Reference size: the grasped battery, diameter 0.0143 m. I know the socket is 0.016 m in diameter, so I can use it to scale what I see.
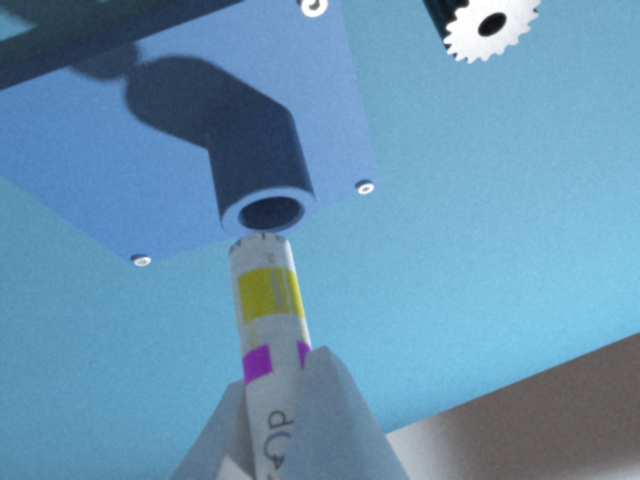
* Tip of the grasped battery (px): (258, 249)
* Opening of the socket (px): (270, 216)
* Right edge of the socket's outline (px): (301, 210)
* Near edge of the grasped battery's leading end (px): (254, 232)
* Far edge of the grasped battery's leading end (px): (262, 265)
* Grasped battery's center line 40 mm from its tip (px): (288, 425)
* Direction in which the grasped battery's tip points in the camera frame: [-0.20, -0.82, 0.54]
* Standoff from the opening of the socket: 0.0117 m
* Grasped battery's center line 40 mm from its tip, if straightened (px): (295, 427)
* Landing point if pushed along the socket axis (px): (250, 207)
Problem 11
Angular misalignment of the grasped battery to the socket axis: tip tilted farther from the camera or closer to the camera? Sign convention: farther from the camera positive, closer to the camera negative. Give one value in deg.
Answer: 6
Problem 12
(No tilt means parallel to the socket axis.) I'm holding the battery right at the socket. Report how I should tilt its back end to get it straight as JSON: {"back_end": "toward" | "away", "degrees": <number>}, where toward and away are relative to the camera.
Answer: {"back_end": "away", "degrees": 6}
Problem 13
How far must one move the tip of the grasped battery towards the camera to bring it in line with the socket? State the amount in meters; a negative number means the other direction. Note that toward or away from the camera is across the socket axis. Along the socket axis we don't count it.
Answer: -0.0063
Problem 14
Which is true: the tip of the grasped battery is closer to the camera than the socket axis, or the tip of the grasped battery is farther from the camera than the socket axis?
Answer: Closer
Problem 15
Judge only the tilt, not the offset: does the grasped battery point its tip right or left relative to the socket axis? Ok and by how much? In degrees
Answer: Right, 2°
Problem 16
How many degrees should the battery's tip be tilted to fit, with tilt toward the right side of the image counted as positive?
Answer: -2°
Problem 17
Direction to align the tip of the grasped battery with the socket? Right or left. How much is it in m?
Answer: Right, 0.0043 m
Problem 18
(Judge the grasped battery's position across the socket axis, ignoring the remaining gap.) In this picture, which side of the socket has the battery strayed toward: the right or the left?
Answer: It has strayed toward the left.
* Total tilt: 6°
